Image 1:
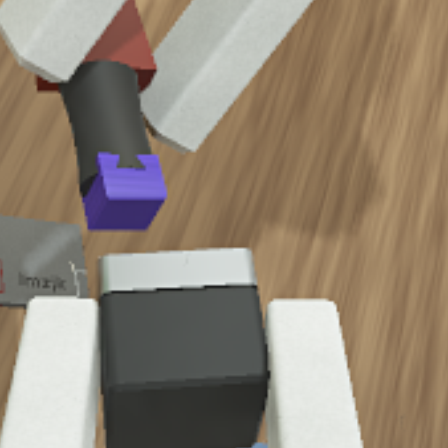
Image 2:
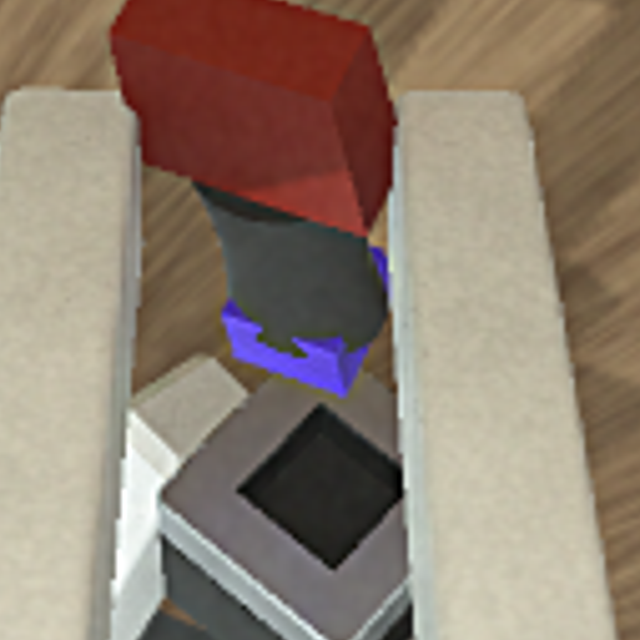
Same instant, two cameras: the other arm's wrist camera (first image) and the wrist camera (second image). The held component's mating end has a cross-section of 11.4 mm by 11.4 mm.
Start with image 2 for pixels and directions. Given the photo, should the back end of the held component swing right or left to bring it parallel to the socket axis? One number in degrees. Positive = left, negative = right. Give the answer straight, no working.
-8
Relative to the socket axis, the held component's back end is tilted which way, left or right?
Left
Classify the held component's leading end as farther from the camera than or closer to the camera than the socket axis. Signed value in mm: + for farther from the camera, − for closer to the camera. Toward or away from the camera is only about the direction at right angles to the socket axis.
6.8
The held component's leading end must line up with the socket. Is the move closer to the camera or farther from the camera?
Closer
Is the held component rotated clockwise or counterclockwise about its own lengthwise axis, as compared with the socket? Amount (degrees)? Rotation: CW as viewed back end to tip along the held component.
16° counterclockwise
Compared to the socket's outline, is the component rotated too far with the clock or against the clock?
against
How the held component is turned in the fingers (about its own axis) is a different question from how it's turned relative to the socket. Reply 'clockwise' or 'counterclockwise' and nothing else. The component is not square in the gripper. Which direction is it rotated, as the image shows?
clockwise
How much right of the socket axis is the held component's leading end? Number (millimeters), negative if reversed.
-1.8
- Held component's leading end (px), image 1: x=127, y=215
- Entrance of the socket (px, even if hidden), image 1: x=171, y=291
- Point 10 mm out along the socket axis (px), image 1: x=165, y=242
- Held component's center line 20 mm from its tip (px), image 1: x=107, y=122
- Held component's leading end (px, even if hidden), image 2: x=316, y=329
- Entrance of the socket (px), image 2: x=327, y=485
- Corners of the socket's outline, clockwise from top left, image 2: x=320, y=405, x=414, y=479, x=333, y=568, x=238, y=490
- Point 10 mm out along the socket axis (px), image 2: x=329, y=440
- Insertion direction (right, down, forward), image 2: [-0.03, 0.60, 0.80]
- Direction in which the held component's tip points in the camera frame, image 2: [0.12, 0.60, 0.79]
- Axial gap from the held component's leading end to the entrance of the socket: 19.2 mm
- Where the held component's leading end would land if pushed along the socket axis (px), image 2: x=312, y=421
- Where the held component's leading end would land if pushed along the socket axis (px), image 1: x=137, y=307
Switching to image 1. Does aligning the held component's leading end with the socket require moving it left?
No
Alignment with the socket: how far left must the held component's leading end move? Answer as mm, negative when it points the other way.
-6.0
